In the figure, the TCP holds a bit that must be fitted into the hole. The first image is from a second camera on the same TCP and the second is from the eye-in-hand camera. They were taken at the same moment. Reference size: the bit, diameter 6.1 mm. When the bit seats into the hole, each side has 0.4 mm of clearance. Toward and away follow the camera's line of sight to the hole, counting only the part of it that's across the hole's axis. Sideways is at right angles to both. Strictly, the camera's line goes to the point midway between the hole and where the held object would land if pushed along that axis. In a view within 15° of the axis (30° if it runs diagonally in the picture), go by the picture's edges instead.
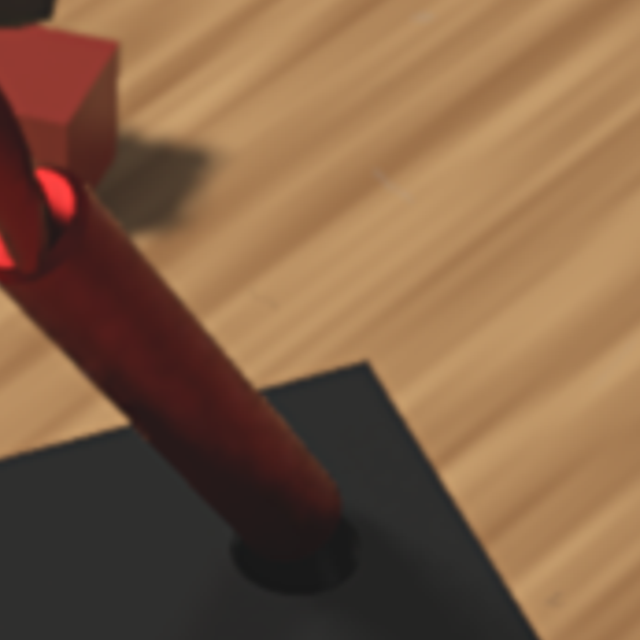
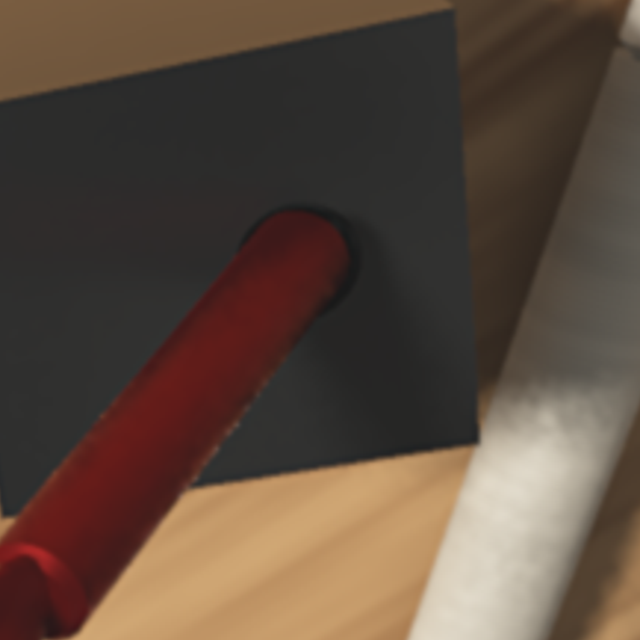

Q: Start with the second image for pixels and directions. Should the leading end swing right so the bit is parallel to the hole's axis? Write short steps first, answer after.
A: Leading end at (303, 252)
30 mm back along its center line: (89, 521)
If it were straight, that would be at (394, 428)
The difference has a component of 319.3 px left
At about 20.72 px/mm, that's 319.3 / 20.72 = 15.4 mm
Its back end leans asin(15.4 / 30) = 31° that way, so its leading end points right
Final answer: no
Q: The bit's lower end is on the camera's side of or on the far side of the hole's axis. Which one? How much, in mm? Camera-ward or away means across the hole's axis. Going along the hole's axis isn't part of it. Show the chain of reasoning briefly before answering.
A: The second image: leading end at (303, 252), hole at (297, 263)
The first image: leading end at (295, 518), hole at (295, 548)
Let g be the gap along the axis, d the offset away from the second image's camera, and s the offset to the right in the second image
s ≈ 0.6 mm
In the second image it looks -0.5 mm out along the axis: 0.32 g + 0.95 d - 0.01 s = -0.5
In the first image it looks 1.8 mm out along the axis: 0.69 g - 0.5 d + 0.52 s = 1.8
Solving: g = 1.4 mm, d = -1.0 mm
Final answer: 1.0 mm to the camera's side
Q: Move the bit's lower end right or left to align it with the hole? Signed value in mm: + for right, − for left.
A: -0.6
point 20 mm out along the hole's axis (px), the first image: (329, 285)
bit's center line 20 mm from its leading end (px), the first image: (165, 374)
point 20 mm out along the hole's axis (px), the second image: (350, 370)
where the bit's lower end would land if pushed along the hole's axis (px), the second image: (300, 245)
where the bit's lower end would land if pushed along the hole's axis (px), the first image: (292, 534)
